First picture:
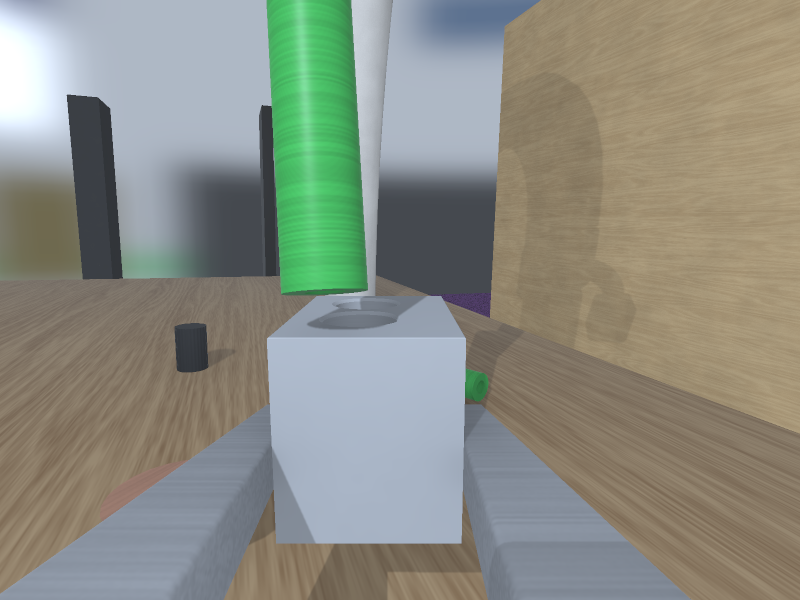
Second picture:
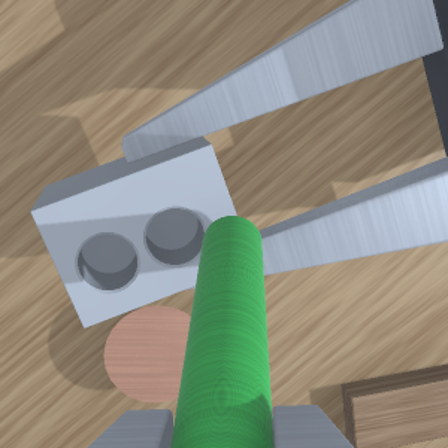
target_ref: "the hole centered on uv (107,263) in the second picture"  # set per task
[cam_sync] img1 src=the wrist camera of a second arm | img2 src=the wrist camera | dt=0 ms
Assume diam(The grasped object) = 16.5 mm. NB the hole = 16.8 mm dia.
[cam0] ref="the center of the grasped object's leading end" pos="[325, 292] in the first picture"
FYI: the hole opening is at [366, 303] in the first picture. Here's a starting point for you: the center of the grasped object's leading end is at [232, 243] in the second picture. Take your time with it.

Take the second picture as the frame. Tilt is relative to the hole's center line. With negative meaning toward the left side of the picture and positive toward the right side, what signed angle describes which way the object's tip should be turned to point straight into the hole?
-11°
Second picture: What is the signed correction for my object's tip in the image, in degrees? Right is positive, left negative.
-11°
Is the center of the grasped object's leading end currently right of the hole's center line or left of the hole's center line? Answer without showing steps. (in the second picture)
Right
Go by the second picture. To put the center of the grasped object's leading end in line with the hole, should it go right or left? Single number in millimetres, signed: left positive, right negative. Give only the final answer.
35.0
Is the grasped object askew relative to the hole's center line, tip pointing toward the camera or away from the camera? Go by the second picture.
Toward
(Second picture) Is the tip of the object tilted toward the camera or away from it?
toward
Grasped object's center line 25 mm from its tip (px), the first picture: [318, 164]
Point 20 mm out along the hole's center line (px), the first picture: [365, 227]
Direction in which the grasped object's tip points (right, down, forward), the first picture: [0.06, 1.00, -0.04]
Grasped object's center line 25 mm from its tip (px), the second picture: [230, 281]
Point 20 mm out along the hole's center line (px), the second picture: [106, 284]
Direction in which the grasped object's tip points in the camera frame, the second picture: [0.00, -0.40, 0.92]
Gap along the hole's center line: 7.9 mm
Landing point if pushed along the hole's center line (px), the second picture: [228, 236]
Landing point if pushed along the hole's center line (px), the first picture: [326, 332]
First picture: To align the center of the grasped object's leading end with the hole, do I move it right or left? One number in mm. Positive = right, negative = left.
9.1
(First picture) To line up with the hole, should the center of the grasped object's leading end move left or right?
Right
